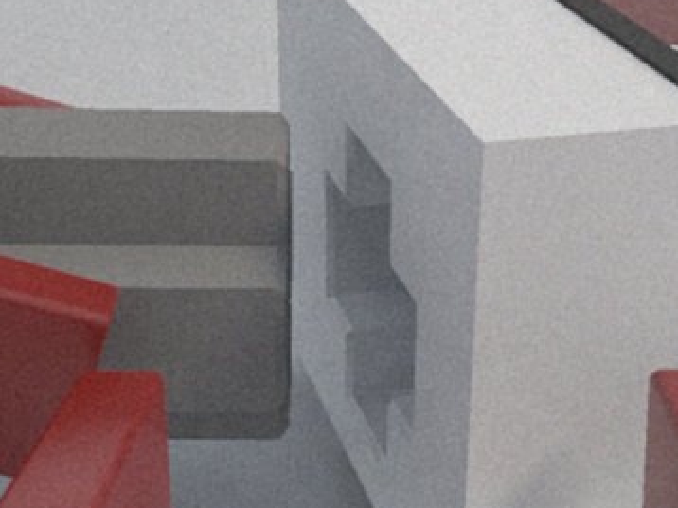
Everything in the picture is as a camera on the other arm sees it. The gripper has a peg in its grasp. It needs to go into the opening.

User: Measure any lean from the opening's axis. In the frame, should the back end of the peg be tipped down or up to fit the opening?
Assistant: down
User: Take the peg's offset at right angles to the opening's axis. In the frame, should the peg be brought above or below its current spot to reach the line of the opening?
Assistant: Below
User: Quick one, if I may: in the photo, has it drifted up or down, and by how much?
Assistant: Up, 4.3 mm
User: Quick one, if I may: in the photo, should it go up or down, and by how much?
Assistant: Down, 4.3 mm
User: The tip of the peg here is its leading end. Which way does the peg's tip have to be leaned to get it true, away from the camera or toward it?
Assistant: Away
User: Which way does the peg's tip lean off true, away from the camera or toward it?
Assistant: Toward
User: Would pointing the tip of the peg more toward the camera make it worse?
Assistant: Yes
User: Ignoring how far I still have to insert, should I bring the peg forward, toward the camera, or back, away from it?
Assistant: I should bring it back.
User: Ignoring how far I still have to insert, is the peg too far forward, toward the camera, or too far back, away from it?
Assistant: It's too far forward.
